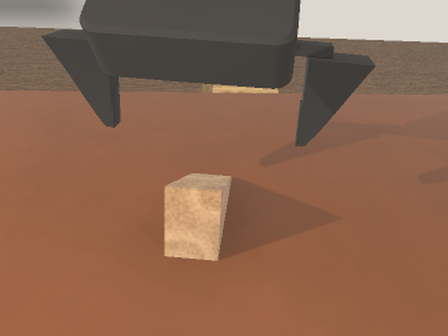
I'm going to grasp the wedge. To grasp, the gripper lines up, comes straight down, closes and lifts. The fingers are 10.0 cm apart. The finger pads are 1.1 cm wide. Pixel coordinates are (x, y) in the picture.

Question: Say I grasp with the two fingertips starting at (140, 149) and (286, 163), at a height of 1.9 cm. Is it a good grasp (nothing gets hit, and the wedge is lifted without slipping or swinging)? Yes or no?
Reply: No
